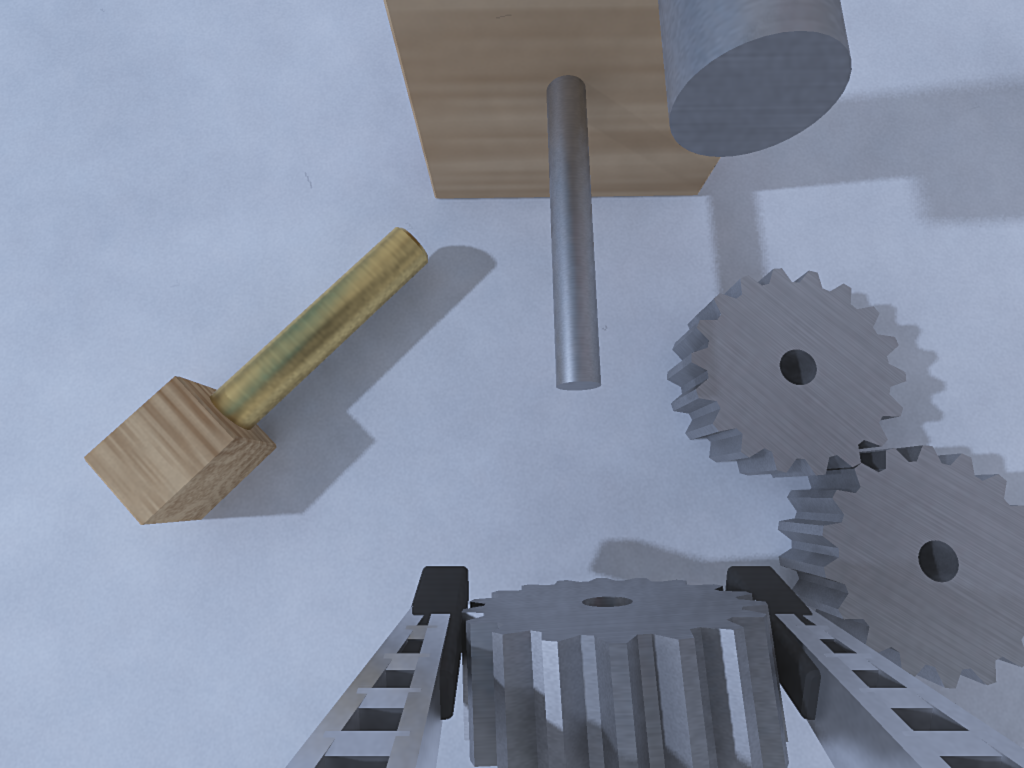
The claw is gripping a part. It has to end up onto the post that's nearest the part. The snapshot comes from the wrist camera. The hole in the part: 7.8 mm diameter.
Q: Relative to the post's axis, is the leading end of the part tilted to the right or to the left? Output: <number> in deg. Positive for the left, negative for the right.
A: 2

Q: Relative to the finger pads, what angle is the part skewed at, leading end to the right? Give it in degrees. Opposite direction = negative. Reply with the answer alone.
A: -3

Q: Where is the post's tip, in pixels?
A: (578, 386)

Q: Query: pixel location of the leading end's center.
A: (607, 601)

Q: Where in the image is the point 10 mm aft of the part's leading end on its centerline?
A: (613, 672)

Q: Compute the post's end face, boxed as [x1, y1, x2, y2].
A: [556, 381, 601, 390]

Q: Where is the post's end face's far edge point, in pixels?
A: (579, 390)

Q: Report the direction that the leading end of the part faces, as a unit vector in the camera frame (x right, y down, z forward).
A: [-0.05, -0.97, 0.22]

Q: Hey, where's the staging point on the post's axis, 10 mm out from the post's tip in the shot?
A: (581, 444)

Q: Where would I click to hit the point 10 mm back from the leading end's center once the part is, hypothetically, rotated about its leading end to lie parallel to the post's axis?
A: (610, 672)

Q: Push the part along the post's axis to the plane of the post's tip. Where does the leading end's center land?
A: (596, 385)
